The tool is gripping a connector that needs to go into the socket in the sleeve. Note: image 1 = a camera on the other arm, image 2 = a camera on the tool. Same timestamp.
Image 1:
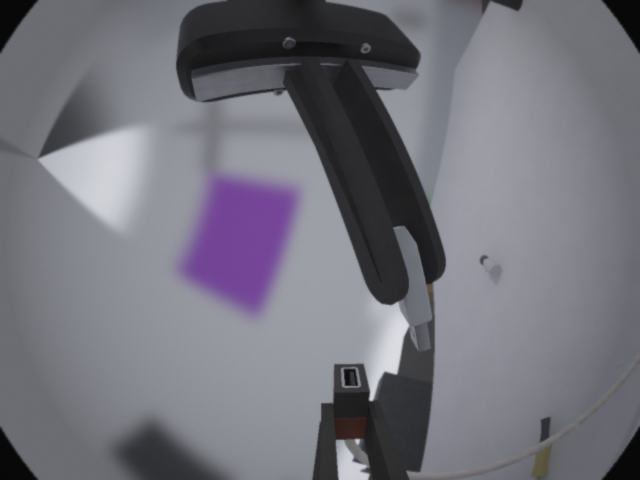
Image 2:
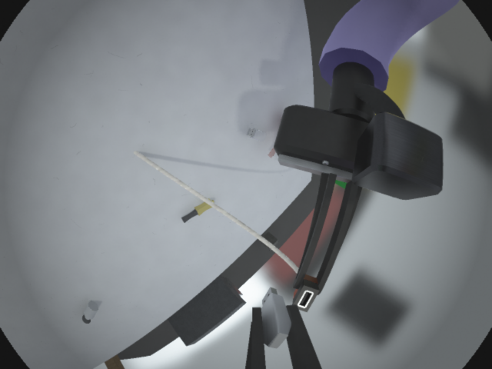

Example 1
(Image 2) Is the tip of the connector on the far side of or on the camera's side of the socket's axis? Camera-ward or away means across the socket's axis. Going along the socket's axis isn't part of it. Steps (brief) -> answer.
Image 2: leading end at (268, 294), socket at (305, 299)
Image 1: leading end at (420, 343), socket at (350, 376)
Let g be the gap along the axis, d the offset away from image 2's camera, and s the offset to the right in image 2
s ≈ -25.2 mm
In image 2 it looks -4.1 mm out along the axis: 0.46 g + 0.87 d + 0.18 s = -4.1
In image 1 it looks 12.4 mm out along the axis: 0.82 g + 0.53 d - 0.2 s = 12.4
Solving: g = 13.1 mm, d = -6.4 mm
So: camera's side
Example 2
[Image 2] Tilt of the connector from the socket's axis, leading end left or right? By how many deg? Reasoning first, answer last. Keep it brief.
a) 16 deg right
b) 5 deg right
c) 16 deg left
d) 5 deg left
Leading end at (268, 294)
30 mm back along its center line: (274, 322)
If it were straight, that would be at (257, 318)
The difference has a component of 16.8 px right
At about 1.99 px/mm, that's 16.8 / 1.99 = 8.4 mm
Its tail end leans asin(8.4 / 30) = 16° that way, so its leading end points left
So: c
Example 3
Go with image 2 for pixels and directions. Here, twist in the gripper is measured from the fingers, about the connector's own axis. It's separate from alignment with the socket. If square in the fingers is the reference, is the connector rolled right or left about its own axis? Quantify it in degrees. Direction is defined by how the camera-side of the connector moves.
26 deg right
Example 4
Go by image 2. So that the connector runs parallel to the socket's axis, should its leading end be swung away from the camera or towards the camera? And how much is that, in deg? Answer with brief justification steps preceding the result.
If it were straight, the connector would be seen about 28° from end-on
It's seen about 31° from end-on
Its tail end leans 31 - 28 = 3° away from the camera, so its leading end points towards the camera
So: 3 deg away
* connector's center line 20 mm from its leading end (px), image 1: (411, 295)
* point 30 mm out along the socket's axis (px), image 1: (353, 303)
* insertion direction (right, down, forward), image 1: [0.00, 1.00, 0.01]
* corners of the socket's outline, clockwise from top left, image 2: (306, 291), (312, 293), (304, 306), (298, 304)
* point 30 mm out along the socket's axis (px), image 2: (305, 321)
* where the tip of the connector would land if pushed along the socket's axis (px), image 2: (272, 287)
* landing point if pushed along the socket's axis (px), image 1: (415, 371)
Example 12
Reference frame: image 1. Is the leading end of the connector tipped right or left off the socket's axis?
right
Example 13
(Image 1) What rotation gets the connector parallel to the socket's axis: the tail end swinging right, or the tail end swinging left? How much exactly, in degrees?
16 deg right
